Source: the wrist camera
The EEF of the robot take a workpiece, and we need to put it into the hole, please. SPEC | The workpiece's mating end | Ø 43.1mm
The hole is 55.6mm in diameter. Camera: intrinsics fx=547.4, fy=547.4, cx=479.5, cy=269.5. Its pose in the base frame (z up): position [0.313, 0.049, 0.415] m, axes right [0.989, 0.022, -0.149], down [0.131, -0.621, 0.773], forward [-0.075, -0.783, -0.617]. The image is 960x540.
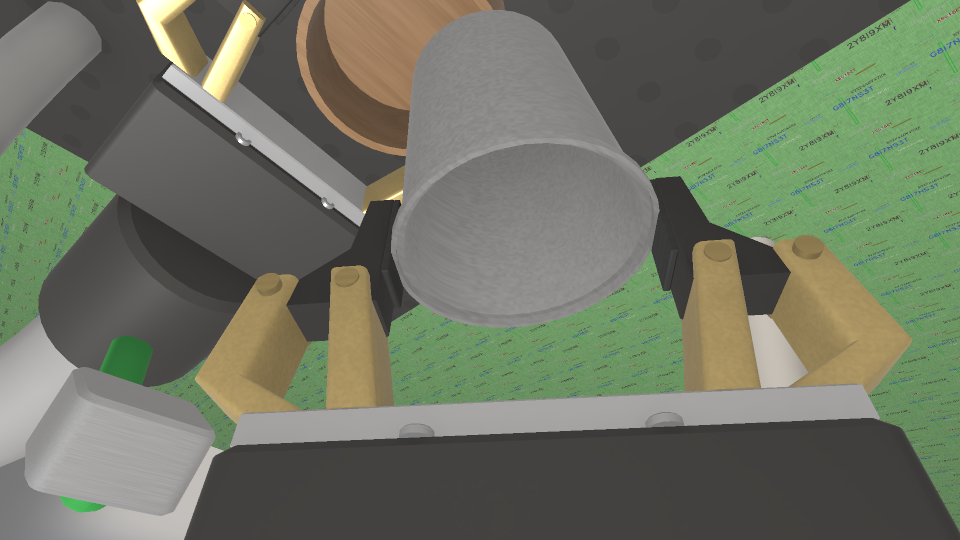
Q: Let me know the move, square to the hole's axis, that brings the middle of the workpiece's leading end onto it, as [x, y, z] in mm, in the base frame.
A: [-25.0, 0.1, 3.4]
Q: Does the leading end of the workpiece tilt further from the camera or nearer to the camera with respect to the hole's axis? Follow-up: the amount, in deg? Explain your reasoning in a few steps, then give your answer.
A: Leading end at [490, 88]
50 mm back along its center line: [517, 211]
If it were straight, that would be at [490, 201]
The difference has a component of 8.1 px further from the camera
At about 3.7 px/mm, that's 8.1 / 3.7 = 2.2 mm
Its back end leans asin(2.2 / 50) = 3° that way, so its leading end points nearer to the camera
Answer: Nearer, 3°
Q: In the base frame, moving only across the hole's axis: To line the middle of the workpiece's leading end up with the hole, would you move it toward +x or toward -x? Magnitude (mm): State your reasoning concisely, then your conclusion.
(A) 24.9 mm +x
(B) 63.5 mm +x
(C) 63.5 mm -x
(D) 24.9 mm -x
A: Move to the right ≈ -25.0 mm, along [0.98, -0.13, -0.12]
Move further from the camera ≈ 3.2 mm, along [-0.12, -0.99, 0.12]
x: -25.0 × 0.98 + 3.2 × -0.12 = -24.9 mm
Answer: D
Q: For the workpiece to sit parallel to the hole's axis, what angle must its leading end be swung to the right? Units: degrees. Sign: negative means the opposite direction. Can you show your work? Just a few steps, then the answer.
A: Leading end at [490, 88]
50 mm back along its center line: [517, 211]
If it were straight, that would be at [490, 201]
The difference has a component of 29.2 px to the right
At about 4.61 px/mm, that's 29.2 / 4.61 = 6.3 mm
Its back end leans asin(6.3 / 50) = 7° that way, so its leading end points to the left
Answer: 7
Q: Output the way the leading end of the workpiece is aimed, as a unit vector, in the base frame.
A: [-0.25, -0.05, -0.97]
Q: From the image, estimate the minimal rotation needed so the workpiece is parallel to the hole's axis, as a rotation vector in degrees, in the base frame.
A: [-3, -7, 1]
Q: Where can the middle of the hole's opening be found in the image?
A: [403, 67]
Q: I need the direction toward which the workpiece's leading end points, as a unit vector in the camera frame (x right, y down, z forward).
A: [-0.11, -0.75, 0.65]
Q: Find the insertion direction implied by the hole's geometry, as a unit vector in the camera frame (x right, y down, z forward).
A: [0.01, -0.71, 0.70]
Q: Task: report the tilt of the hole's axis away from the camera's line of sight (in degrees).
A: 26°
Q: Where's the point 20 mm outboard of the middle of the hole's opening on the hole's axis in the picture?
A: [395, 101]
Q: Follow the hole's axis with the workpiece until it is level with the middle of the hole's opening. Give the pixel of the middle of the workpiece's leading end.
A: [490, 70]
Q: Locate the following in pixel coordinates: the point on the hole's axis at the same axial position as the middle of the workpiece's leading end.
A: [399, 85]
